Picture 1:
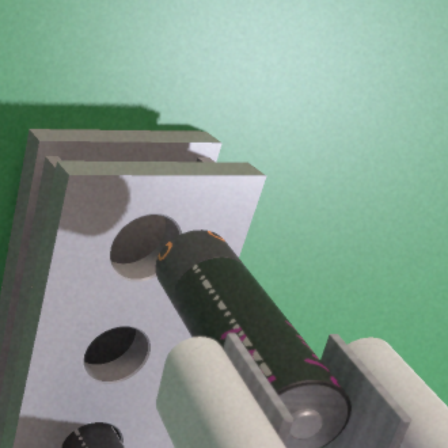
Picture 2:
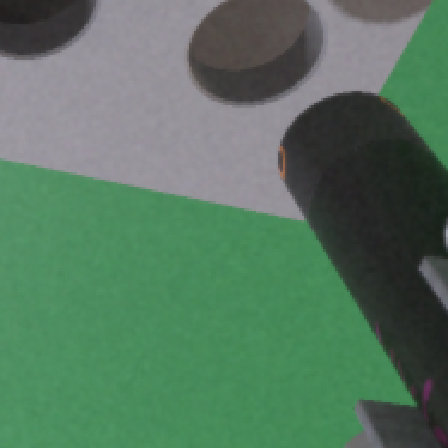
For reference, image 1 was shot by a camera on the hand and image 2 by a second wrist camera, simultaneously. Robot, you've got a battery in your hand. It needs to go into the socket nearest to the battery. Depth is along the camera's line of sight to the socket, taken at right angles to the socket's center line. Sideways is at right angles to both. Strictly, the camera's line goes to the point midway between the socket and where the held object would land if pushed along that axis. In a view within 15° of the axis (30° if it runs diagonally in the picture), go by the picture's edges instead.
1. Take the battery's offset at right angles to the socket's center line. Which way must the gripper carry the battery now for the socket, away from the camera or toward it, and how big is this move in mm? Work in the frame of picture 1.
Away from the camera, 4 mm.
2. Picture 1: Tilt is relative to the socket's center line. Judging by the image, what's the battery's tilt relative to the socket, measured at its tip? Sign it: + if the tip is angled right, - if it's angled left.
5°
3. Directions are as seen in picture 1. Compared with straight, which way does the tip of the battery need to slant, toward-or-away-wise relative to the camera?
Toward the camera
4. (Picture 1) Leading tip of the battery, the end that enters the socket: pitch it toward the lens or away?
Toward the lens
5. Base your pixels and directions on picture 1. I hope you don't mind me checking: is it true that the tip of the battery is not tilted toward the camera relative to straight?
Yes
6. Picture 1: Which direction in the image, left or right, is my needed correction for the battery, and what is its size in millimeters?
Left, 5 mm
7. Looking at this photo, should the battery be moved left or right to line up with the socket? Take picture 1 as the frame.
It should be moved left.
